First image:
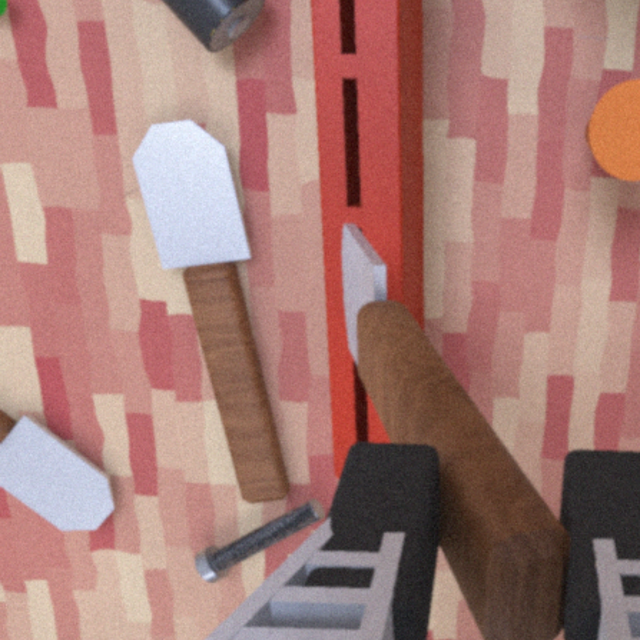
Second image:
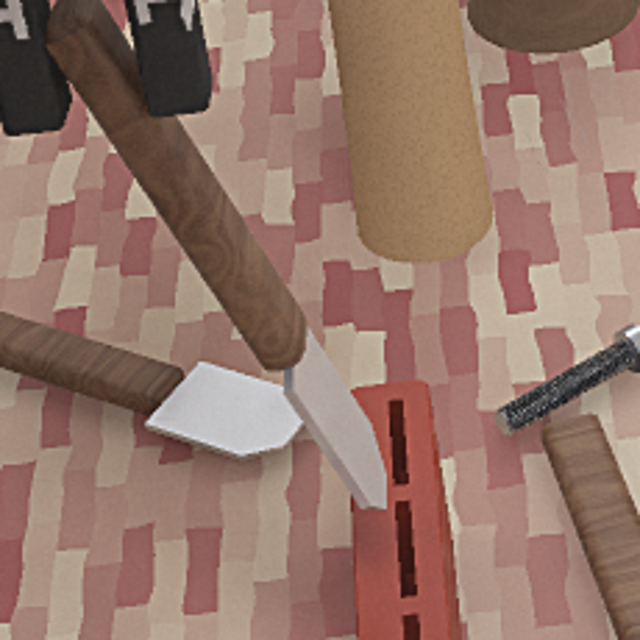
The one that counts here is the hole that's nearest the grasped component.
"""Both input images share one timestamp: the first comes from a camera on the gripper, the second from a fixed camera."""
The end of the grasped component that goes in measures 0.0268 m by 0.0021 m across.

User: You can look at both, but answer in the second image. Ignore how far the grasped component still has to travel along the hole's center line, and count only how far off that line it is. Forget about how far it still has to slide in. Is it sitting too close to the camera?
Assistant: Yes

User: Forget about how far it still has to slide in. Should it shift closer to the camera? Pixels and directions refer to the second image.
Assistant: No

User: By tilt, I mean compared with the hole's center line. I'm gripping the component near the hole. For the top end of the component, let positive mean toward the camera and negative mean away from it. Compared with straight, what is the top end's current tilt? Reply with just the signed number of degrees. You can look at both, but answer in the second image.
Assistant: -9

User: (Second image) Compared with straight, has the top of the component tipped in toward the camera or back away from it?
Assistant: It has tipped 9 degrees back away from the camera.

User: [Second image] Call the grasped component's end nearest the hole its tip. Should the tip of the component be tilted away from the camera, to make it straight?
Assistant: Yes

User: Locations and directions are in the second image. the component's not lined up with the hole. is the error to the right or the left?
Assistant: to the left

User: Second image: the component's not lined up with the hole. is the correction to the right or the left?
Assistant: to the right

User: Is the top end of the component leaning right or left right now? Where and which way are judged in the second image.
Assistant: Left
